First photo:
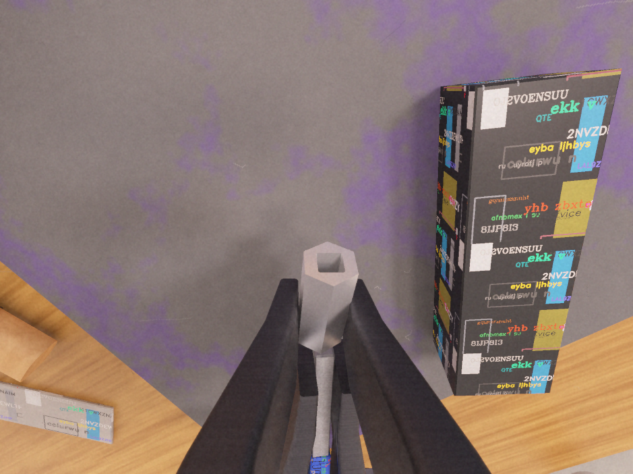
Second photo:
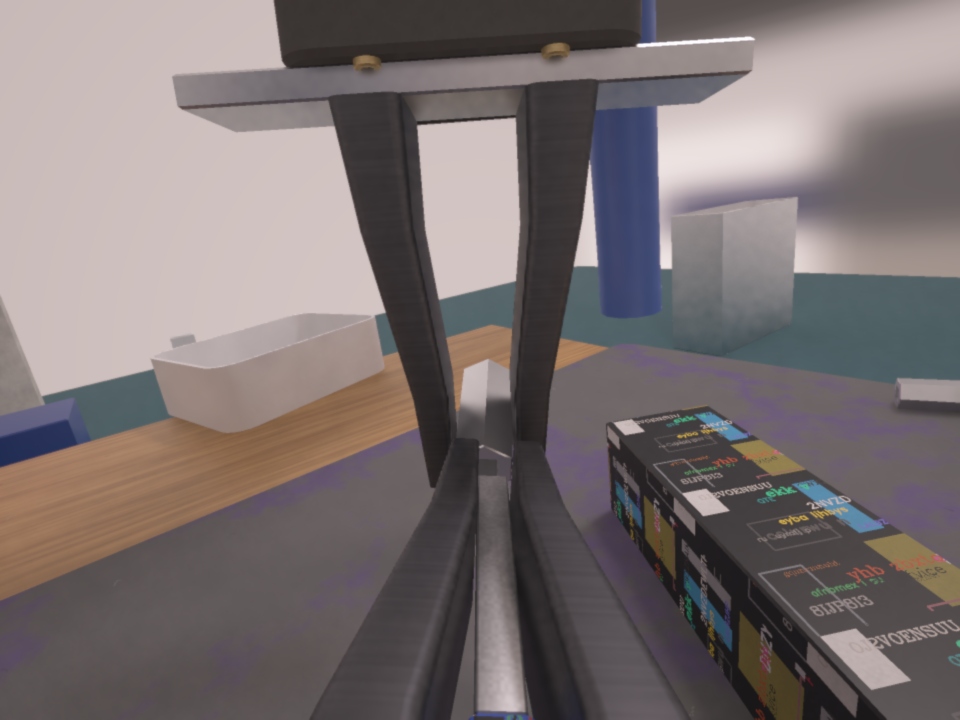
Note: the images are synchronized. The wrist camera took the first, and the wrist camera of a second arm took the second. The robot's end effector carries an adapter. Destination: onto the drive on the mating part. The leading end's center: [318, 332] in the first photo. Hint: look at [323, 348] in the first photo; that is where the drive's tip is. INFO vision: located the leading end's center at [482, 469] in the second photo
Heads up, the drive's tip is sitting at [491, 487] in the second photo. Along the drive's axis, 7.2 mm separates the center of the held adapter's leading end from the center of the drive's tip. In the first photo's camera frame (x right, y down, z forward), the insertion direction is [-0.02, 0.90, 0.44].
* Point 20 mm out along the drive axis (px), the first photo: [326, 298]
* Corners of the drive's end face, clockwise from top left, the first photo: [314, 343], [330, 342], [333, 354], [316, 355]
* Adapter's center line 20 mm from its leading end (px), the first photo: [325, 292]
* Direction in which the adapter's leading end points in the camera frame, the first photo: [-0.09, 0.73, 0.68]
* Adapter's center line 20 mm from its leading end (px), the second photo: [486, 410]
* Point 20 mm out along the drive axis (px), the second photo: [490, 442]
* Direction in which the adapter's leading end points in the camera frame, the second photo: [-0.05, 0.59, -0.81]
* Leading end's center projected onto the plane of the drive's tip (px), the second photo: [483, 486]
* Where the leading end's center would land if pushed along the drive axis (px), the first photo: [318, 349]
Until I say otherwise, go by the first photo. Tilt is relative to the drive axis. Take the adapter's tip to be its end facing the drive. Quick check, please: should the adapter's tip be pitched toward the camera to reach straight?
Yes
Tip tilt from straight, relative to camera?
17° away from the camera.
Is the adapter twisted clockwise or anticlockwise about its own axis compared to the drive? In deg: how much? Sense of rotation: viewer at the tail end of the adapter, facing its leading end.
1 degree clockwise
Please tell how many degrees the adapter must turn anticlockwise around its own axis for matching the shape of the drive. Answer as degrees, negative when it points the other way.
+1
